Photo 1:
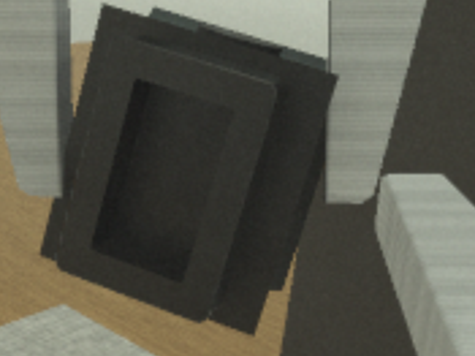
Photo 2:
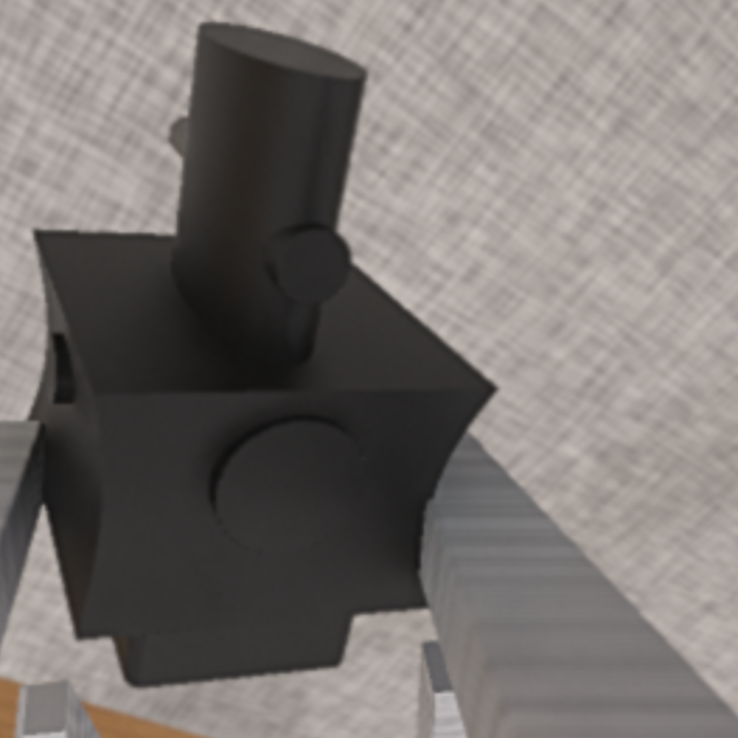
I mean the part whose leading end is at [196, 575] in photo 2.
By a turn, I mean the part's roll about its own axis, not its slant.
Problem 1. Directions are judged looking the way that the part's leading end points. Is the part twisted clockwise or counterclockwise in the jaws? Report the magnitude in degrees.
Counterclockwise, 17 degrees
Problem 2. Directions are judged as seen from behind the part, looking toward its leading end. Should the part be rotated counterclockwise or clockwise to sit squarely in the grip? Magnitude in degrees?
Clockwise, 17 degrees
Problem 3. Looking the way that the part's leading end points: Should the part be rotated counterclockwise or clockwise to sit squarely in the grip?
Clockwise
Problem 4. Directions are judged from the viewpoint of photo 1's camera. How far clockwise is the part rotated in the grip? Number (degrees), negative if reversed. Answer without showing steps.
17
